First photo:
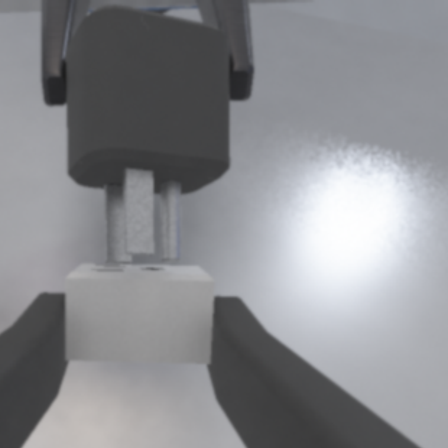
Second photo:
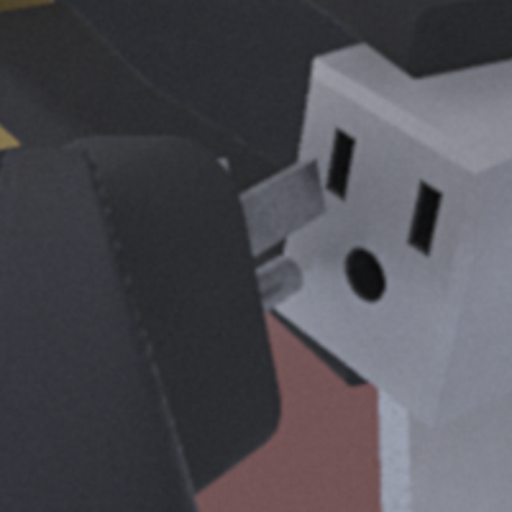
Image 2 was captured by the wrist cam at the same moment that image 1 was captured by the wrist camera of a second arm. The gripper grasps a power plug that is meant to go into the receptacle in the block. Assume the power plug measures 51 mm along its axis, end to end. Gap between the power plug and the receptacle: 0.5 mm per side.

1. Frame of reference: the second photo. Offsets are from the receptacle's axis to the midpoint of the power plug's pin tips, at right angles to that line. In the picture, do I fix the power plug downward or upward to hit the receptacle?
Fix it downward in the picture.

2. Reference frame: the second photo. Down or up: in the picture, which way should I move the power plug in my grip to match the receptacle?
down

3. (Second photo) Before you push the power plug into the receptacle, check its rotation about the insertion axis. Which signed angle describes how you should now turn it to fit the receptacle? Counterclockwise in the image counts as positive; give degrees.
-23°

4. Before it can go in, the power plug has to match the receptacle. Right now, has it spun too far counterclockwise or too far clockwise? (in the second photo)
counterclockwise

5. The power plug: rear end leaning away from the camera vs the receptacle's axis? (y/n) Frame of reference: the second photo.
No

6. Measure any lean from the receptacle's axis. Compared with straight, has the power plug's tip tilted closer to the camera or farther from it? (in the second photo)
Farther from the camera.

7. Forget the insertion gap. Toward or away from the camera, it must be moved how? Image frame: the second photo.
Toward the camera

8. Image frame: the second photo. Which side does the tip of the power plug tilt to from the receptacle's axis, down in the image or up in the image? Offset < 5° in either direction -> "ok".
Up

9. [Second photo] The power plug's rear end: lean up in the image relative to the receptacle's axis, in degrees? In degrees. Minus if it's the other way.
-7
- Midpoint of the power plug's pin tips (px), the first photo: (148, 260)
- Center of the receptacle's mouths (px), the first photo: (129, 268)
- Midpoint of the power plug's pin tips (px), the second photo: (280, 225)
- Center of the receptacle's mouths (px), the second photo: (373, 230)
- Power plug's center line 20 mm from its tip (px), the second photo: (169, 291)
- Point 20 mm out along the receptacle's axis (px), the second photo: (231, 285)
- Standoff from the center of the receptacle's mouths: 3 mm
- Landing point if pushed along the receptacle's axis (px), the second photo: (298, 218)
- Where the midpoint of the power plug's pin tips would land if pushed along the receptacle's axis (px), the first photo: (148, 272)

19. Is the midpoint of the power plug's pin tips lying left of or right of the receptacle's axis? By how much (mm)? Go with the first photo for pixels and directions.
Right, 5 mm

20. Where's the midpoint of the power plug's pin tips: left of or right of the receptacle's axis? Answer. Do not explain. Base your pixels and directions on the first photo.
Right

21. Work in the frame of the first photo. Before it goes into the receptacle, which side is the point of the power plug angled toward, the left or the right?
It's angled toward the right.

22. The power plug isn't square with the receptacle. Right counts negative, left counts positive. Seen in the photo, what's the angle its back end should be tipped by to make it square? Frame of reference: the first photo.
-2°
